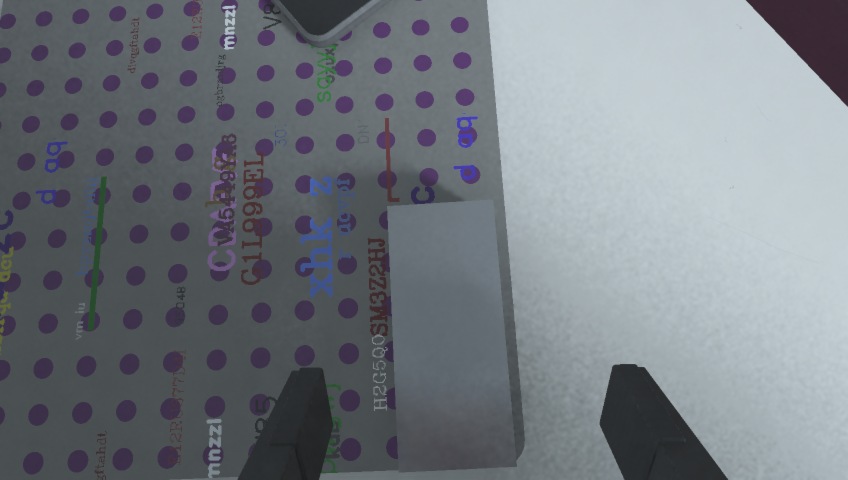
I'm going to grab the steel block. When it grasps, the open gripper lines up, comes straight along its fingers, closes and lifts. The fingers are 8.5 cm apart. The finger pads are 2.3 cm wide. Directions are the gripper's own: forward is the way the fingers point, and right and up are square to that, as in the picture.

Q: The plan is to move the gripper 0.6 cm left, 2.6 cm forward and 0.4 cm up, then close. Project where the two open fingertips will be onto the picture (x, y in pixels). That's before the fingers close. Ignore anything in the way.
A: (327, 332) and (561, 329)

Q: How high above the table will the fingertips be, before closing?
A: 2.8 cm

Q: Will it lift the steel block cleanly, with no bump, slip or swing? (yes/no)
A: yes

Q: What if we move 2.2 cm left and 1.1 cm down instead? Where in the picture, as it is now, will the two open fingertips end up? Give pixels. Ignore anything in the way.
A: (266, 422) and (529, 421)

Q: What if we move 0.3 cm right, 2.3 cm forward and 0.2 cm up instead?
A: (351, 342) and (589, 339)

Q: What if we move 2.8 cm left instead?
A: (240, 398) and (512, 396)
